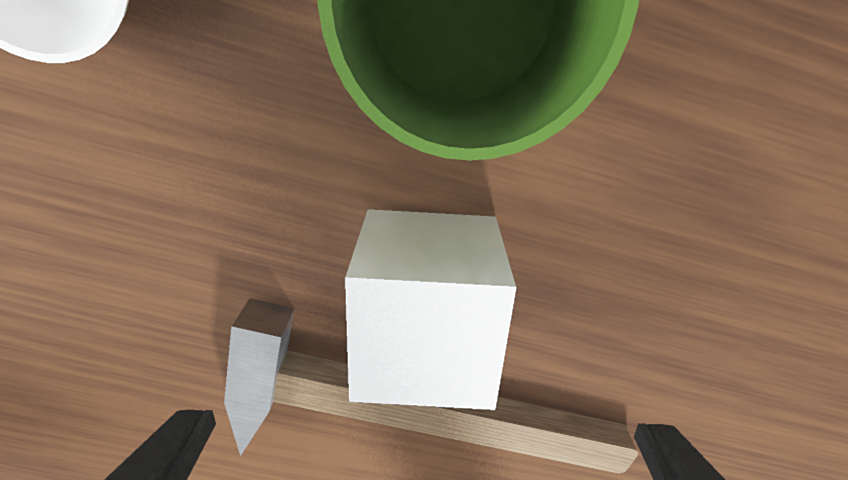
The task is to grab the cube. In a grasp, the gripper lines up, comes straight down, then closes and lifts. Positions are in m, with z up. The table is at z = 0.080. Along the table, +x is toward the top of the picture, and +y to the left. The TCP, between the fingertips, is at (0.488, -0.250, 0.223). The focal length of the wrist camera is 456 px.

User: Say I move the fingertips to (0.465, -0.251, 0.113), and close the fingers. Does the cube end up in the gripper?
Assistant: Yes
